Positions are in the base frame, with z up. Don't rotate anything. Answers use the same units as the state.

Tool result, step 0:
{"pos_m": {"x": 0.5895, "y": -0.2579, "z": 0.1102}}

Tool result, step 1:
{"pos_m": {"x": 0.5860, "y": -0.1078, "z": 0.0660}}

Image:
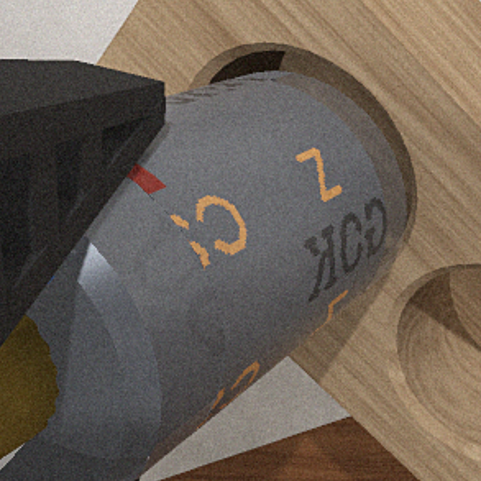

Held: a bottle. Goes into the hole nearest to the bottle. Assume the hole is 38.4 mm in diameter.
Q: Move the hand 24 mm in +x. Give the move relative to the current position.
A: {"x": 0.0240, "y": 0.0000, "z": 0.0000}
